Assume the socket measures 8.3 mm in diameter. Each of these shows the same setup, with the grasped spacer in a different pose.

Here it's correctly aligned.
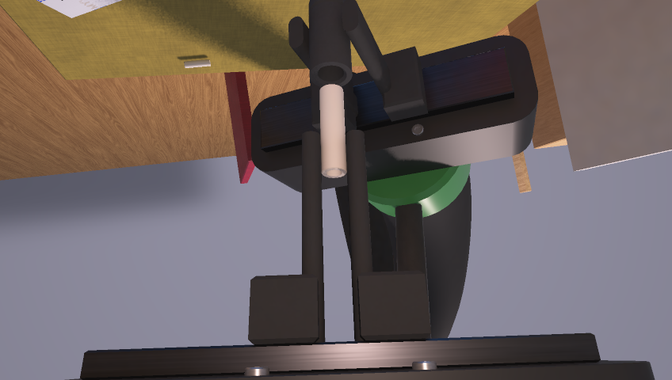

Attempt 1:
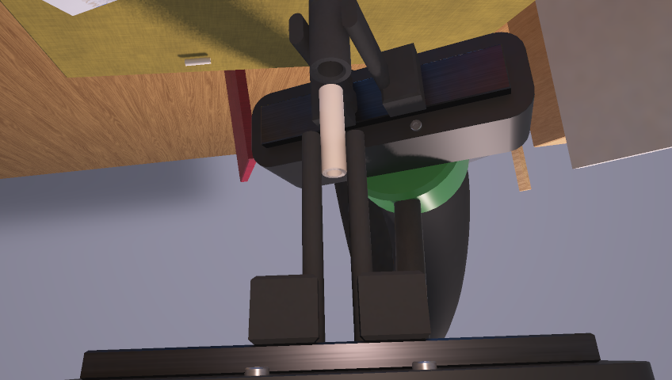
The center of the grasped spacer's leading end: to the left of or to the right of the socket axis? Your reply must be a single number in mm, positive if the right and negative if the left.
-0.1

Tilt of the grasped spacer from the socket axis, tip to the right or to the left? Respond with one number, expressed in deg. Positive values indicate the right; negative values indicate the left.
-0.5

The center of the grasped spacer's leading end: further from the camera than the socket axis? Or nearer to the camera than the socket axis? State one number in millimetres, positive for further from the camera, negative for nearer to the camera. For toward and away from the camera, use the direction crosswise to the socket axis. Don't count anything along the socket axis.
-1.7
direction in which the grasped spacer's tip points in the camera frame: [-0.04, -0.93, 0.36]

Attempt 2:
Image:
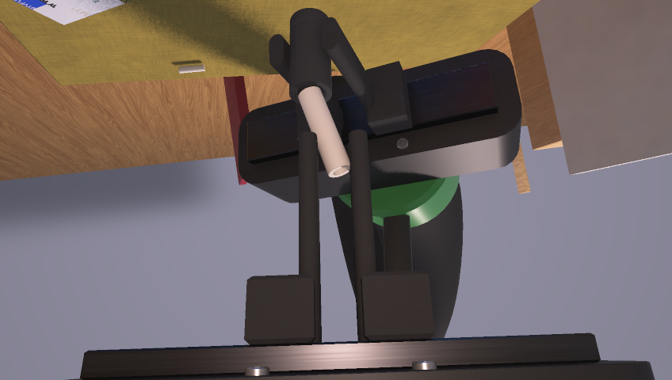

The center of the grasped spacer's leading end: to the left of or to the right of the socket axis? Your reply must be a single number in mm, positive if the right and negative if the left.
-0.4

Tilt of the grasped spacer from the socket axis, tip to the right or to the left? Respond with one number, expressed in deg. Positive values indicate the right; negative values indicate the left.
-18.0

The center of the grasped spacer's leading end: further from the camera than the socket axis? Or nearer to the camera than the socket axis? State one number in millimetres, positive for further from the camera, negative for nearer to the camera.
-2.1
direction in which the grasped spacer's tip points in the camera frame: [-0.34, -0.88, 0.34]

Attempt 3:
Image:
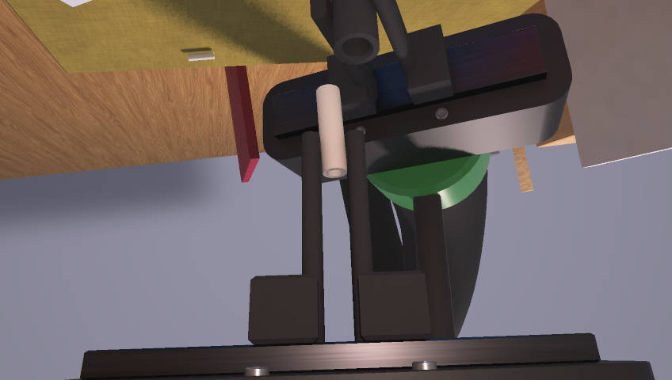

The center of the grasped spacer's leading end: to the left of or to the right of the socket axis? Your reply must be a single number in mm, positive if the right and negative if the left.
-9.1

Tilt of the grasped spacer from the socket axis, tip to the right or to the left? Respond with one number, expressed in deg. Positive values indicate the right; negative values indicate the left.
-2.8

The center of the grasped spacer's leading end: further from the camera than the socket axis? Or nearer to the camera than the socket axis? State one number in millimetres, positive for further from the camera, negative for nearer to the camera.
10.7
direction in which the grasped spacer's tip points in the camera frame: [-0.08, -0.93, 0.37]

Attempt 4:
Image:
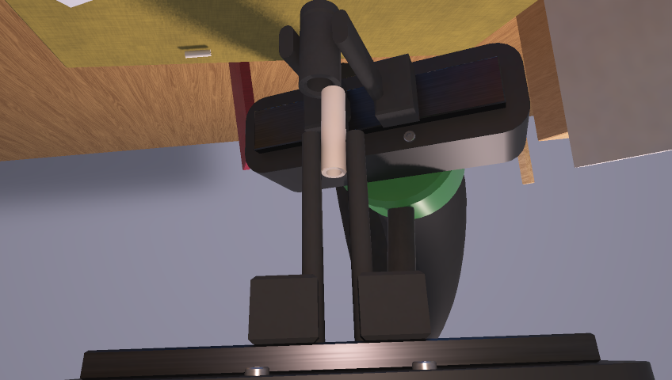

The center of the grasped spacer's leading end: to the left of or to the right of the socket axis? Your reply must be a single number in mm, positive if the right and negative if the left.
4.1

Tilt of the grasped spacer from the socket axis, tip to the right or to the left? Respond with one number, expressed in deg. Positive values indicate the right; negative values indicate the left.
0.1

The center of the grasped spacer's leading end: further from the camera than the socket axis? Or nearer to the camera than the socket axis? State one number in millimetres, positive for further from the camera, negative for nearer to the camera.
-1.0
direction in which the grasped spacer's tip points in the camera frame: [-0.01, -0.91, 0.41]
